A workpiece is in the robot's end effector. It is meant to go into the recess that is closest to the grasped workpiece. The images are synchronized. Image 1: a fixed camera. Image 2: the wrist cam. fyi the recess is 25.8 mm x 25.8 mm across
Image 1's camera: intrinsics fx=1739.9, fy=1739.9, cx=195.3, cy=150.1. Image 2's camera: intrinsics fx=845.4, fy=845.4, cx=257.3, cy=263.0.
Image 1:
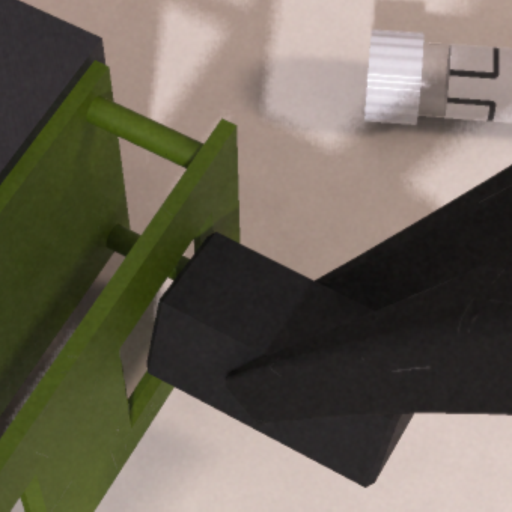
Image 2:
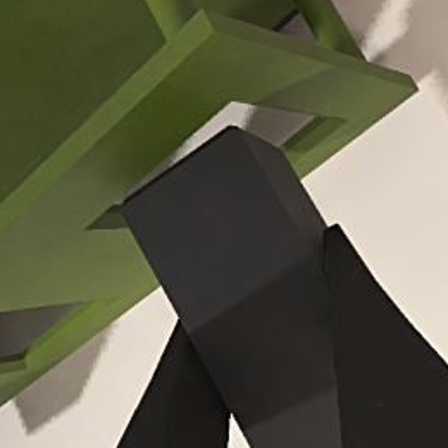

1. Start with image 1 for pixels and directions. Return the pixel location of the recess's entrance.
[171, 321]

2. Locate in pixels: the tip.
[176, 299]

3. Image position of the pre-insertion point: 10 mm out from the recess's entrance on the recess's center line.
[221, 347]

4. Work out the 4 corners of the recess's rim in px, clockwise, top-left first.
[206, 226], [211, 300], [136, 414], [126, 346]

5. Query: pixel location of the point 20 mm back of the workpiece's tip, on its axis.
[282, 354]

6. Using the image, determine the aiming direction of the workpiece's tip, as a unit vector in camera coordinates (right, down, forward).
[-0.87, -0.42, 0.25]

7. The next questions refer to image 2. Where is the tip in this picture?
[201, 171]

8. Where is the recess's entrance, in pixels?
[222, 172]

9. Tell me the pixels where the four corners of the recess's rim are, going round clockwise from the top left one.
[102, 221], [232, 110], [332, 126], [213, 219]

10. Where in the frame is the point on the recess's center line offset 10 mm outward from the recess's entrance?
[253, 232]

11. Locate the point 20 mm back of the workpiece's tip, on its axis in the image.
[274, 298]

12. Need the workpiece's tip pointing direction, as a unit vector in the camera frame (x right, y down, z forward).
[-0.49, -0.85, 0.19]

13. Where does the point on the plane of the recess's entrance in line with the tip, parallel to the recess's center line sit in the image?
[198, 166]

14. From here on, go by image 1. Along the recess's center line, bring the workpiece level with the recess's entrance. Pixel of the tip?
[172, 297]

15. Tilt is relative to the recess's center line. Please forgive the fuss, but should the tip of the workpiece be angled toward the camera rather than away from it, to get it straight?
No

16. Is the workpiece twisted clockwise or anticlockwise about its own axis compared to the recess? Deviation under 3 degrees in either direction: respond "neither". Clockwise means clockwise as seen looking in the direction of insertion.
clockwise

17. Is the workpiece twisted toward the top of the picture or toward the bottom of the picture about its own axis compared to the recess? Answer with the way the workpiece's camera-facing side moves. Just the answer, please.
up

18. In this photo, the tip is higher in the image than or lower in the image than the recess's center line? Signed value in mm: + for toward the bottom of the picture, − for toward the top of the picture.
-3.8

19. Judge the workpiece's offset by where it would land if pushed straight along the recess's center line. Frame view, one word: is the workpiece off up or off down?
up

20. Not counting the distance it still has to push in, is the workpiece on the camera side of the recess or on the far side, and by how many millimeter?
On the camera side, 5.8 mm.

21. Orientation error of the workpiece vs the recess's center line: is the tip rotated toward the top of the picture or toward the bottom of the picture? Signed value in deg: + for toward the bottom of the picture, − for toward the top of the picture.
-1

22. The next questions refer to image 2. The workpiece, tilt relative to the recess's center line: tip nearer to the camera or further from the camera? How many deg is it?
2 degrees nearer

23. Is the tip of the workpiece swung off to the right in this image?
No.

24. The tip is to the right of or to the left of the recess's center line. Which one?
left
